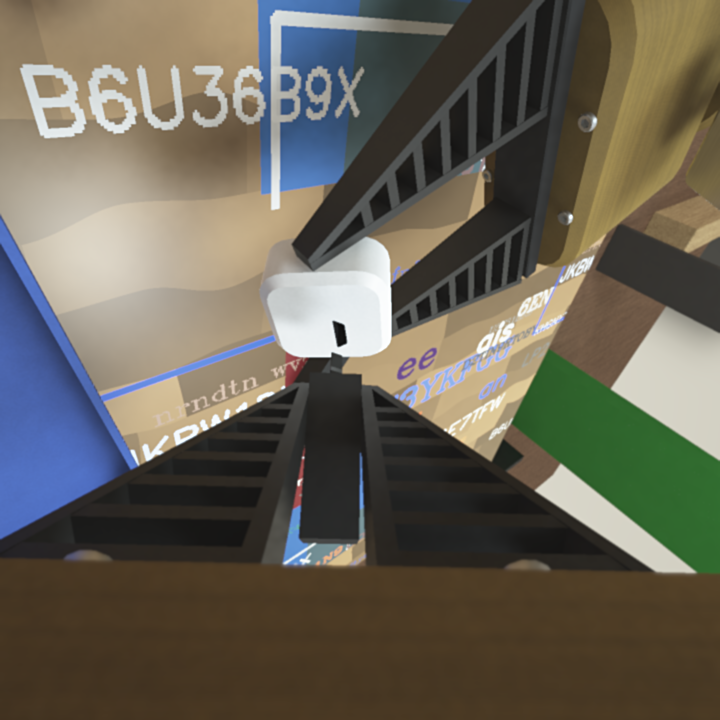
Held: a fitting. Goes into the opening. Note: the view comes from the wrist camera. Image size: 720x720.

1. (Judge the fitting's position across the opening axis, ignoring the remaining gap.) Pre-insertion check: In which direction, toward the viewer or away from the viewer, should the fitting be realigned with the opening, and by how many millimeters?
Away from the viewer, 2.6 mm
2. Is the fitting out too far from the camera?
No
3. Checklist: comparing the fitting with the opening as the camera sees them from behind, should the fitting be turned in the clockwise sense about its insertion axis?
No
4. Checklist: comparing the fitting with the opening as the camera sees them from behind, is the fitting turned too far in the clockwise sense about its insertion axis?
Yes
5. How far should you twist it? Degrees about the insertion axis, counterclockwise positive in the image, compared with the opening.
+7
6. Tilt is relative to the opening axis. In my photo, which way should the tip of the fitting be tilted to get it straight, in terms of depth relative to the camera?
Away from the camera
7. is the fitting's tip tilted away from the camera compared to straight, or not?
no
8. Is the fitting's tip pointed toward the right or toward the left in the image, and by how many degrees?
Toward the left, 2°
